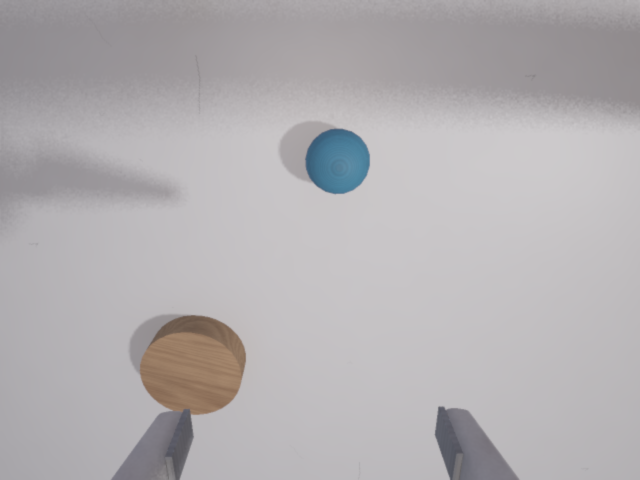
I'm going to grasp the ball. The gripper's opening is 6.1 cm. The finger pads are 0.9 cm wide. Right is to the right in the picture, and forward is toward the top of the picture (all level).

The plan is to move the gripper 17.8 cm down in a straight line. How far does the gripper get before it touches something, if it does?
About 16.6 cm
